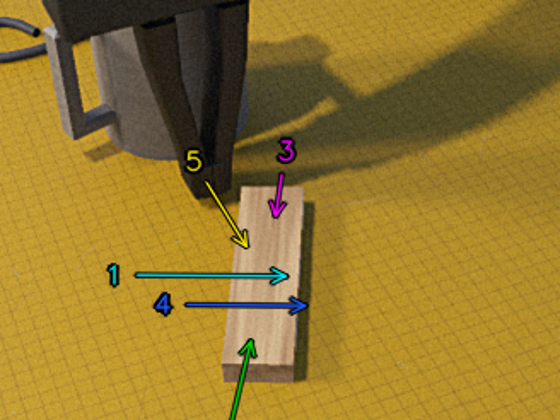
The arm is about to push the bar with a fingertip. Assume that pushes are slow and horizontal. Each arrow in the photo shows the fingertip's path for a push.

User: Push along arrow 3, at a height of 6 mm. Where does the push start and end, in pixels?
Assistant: From (281, 174) to (275, 216)

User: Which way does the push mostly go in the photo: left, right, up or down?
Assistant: down

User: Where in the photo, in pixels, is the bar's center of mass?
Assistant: (266, 278)

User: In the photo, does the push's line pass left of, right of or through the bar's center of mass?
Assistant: Through it

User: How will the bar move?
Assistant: It slides along with almost no turn.
